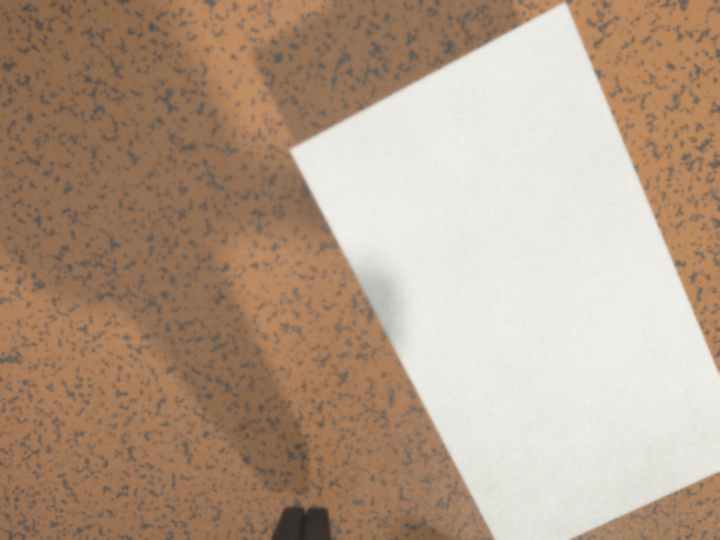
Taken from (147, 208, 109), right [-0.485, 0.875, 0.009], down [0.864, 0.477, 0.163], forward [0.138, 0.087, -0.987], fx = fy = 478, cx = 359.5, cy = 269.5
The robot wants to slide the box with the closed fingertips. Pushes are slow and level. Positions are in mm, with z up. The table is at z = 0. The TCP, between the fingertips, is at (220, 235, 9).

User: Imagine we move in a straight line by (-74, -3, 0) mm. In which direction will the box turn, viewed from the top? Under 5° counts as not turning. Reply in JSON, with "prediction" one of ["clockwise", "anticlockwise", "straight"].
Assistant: {"prediction": "clockwise"}
